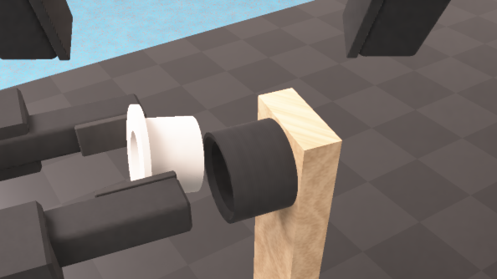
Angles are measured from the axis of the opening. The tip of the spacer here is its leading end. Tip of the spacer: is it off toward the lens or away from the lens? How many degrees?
Away from the lens, 2.8°
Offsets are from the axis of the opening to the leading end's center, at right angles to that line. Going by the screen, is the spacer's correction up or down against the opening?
The correction is down on the screen.
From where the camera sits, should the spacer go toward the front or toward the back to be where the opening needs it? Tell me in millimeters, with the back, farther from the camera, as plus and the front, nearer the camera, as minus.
+4 mm
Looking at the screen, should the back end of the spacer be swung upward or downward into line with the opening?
downward
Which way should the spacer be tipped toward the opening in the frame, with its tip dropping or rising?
rising
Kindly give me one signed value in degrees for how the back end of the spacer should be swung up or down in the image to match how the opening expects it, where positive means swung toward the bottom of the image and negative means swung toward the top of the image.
+9.6°
